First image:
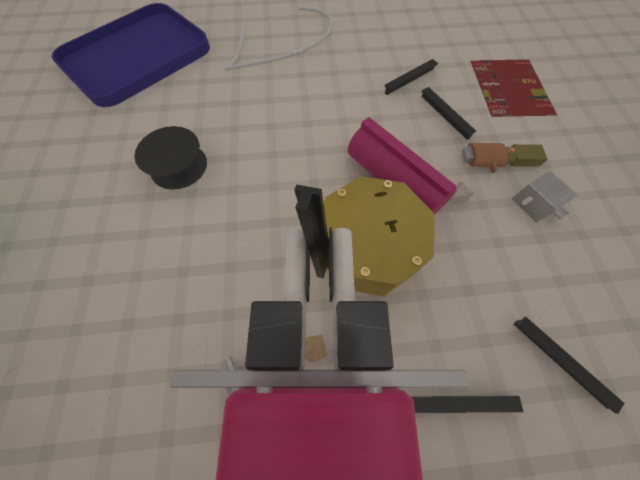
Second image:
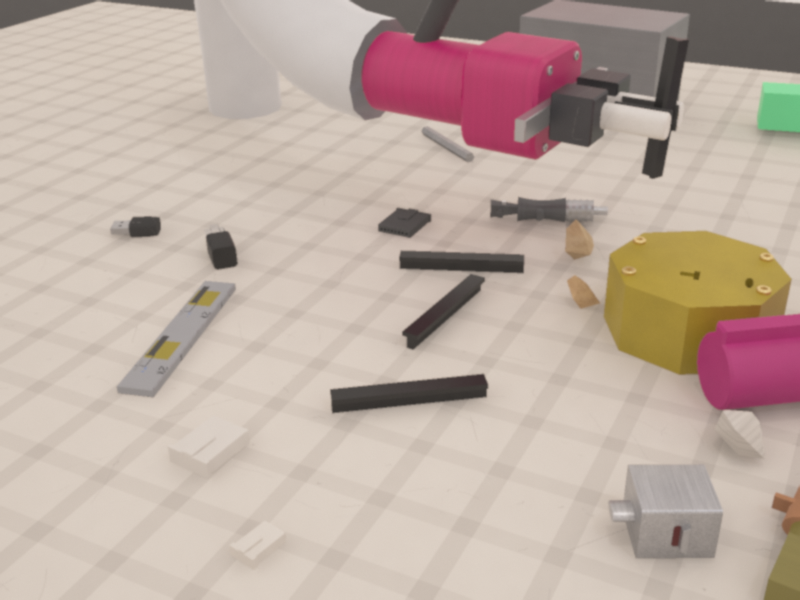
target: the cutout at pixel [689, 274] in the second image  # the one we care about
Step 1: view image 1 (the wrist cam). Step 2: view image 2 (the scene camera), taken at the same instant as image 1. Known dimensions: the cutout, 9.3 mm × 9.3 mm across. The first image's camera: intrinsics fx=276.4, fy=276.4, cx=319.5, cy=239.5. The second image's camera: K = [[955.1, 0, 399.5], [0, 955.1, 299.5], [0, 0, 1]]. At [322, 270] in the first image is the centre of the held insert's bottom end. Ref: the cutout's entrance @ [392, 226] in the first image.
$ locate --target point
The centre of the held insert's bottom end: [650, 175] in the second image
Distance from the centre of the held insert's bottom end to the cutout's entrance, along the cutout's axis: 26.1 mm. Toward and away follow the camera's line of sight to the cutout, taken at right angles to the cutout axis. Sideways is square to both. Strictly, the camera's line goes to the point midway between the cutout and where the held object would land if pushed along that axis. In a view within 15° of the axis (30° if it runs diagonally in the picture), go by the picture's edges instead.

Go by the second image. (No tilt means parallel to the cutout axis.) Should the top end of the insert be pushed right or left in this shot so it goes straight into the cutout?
Left.
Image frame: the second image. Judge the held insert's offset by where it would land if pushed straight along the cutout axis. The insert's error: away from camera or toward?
Away from the camera.
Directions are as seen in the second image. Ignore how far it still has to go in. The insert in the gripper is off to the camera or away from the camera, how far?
Away from the camera, 59 mm.
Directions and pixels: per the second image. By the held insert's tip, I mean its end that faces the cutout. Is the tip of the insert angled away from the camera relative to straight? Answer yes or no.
no
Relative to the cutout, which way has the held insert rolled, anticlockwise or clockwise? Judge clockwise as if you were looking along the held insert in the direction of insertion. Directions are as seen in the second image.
Clockwise
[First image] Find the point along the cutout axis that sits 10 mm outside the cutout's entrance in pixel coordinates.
[395, 219]
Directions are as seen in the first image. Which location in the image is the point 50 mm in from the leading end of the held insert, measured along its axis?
[312, 228]
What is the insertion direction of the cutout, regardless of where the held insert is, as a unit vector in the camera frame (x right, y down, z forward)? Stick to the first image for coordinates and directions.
[0.00, 0.40, 0.92]
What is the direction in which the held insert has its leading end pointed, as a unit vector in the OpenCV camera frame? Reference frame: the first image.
[0.09, 0.44, 0.90]
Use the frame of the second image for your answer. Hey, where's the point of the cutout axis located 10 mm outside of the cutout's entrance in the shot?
[692, 256]
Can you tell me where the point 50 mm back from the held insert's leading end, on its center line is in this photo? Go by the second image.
[668, 82]
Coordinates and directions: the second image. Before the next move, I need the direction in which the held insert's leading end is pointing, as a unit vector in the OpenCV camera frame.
[-0.06, 0.90, 0.44]
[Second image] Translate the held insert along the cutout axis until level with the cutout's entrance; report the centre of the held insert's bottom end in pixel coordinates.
[645, 220]
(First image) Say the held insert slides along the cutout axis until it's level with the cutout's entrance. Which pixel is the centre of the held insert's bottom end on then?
[322, 282]
